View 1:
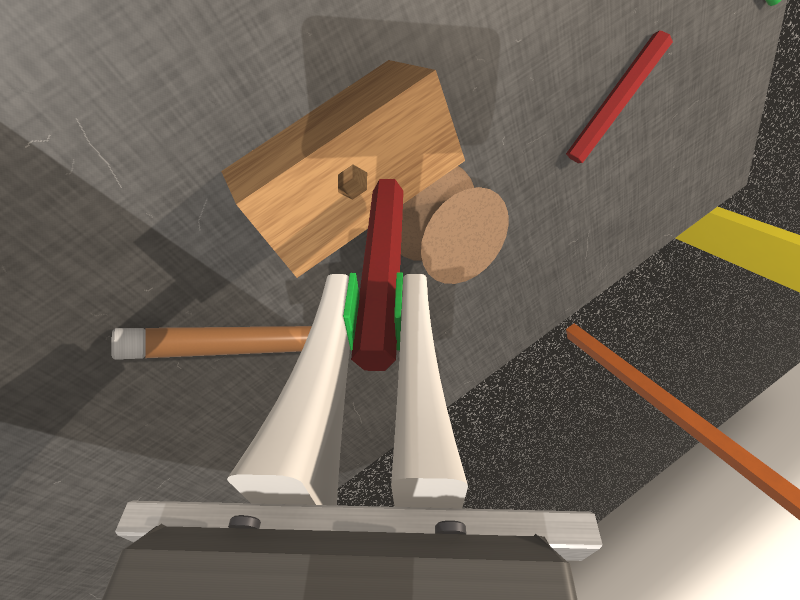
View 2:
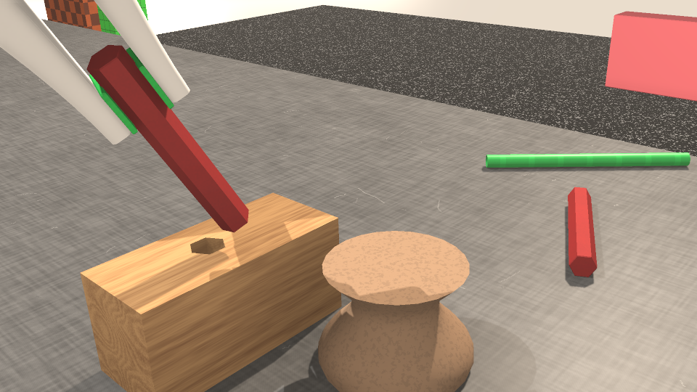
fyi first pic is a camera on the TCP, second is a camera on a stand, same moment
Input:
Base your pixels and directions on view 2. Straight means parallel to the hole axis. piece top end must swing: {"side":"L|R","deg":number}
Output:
{"side":"R","deg":24}
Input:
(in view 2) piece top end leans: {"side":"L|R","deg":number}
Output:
{"side":"L","deg":24}
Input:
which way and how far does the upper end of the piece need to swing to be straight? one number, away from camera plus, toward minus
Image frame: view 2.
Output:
+20°
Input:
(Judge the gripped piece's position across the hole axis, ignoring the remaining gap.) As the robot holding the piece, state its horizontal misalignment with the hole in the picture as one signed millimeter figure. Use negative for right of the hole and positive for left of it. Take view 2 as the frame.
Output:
-10.9 mm
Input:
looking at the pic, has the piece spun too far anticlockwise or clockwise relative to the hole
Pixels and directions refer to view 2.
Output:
clockwise
